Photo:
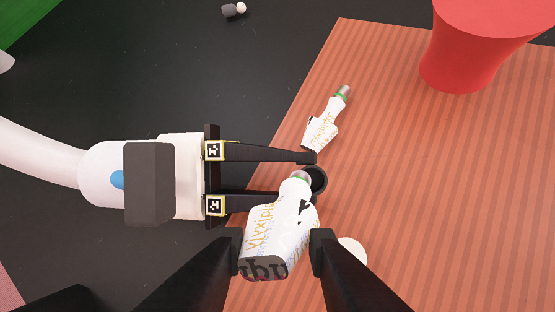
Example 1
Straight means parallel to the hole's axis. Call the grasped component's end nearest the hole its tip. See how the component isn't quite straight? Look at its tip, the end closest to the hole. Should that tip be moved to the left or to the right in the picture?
Left

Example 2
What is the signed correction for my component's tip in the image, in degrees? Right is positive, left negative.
-7°
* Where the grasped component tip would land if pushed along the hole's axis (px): [301, 178]
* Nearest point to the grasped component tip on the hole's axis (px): [311, 181]

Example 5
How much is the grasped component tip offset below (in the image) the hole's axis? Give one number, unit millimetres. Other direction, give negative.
-2

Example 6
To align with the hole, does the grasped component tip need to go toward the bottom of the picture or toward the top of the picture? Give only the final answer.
Down
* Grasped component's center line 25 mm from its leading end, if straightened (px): [298, 182]

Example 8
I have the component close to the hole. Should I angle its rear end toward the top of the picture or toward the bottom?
Top
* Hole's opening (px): [311, 180]
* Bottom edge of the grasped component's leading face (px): [301, 188]
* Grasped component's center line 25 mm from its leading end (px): [293, 196]
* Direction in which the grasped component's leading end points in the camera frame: [0.25, -0.29, 0.92]

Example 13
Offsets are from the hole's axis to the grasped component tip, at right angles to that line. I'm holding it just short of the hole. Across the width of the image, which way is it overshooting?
To the left.
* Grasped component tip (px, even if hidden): [300, 179]
